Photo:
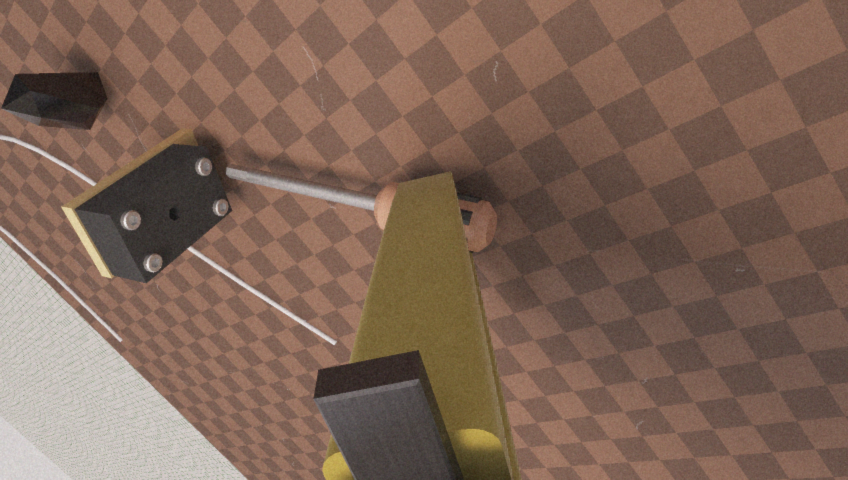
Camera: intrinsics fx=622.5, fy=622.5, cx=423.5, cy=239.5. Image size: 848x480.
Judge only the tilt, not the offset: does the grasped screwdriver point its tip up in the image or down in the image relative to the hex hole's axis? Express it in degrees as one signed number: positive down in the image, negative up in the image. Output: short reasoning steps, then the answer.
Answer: Tip at [229, 170]
50 mm back along its center line: [342, 195]
If it were straight, that would be at [338, 182]
The difference has a component of 11.6 px down in the image
At about 2.86 px/mm, that's 11.6 / 2.86 = 4.1 mm
Its back end leans asin(4.1 / 50) = 5° that way, so its tip points up in the image
Answer: -5

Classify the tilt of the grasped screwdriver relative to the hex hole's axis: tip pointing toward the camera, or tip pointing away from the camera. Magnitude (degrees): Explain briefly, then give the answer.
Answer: If it were straight, the grasped screwdriver would be seen about 46° from end-on
It's seen about 51° from end-on
Its back end leans 51 - 46 = 5° away from the camera, so its tip points toward the camera
Answer: toward, 5°

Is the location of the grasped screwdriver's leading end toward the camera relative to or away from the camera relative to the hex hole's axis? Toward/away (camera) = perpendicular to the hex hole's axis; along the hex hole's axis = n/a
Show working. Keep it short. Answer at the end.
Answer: Tip at [229, 170], hex hole at [174, 213]
Gap along the axis ≈ 9.9 mm
Pushed straight in, it lands at [210, 168]
Its miss has a component of 30.0 px away from the camera
Scale that way ≈ 2.06 px/mm
Offset = 30.0 / 2.06 = 14.6 mm
Answer: away
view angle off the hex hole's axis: 42°
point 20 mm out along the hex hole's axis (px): [215, 219]
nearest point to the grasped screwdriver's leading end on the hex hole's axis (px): [194, 216]
